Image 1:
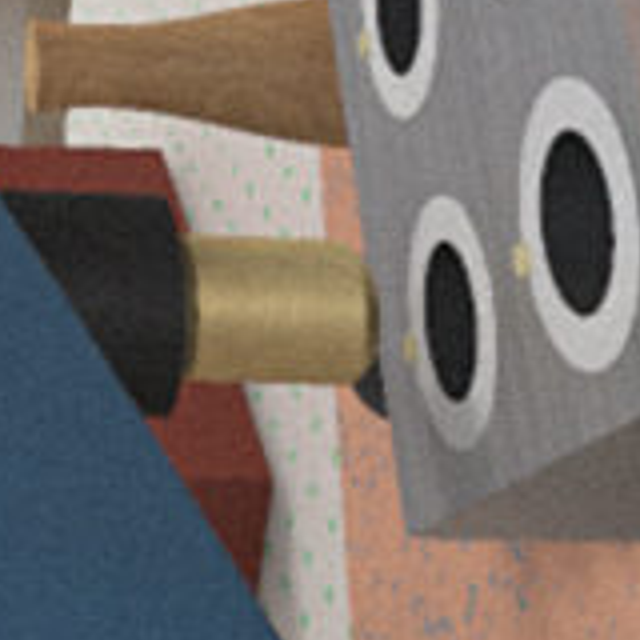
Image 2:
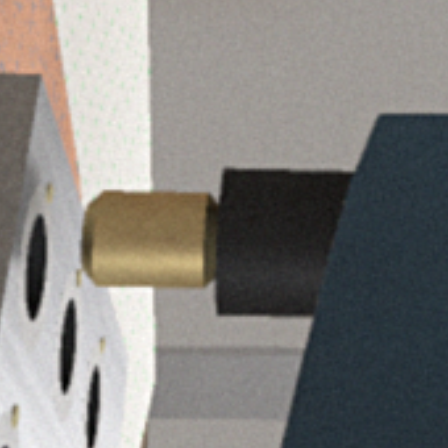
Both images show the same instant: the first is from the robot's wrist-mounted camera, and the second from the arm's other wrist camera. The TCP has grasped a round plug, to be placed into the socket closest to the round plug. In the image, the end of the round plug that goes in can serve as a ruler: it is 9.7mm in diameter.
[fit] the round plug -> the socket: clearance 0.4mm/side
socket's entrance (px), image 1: (450, 320)
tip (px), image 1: (365, 313)
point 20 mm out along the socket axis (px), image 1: (151, 314)
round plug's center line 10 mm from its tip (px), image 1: (219, 307)
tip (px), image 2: (86, 237)
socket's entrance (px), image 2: (36, 266)
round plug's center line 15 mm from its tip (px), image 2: (230, 240)
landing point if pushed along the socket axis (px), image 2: (43, 237)
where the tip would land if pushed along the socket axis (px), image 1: (429, 314)

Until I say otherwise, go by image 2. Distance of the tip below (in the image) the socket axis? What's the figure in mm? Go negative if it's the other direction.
-3.0

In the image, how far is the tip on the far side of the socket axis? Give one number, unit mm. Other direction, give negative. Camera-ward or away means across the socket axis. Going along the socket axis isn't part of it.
2.7

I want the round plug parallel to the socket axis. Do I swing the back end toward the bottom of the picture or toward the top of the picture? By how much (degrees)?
1° up

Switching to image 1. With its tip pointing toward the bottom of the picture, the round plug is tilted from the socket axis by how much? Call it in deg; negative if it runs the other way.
1

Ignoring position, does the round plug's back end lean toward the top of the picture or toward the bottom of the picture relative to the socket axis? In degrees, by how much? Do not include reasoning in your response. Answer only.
1° up
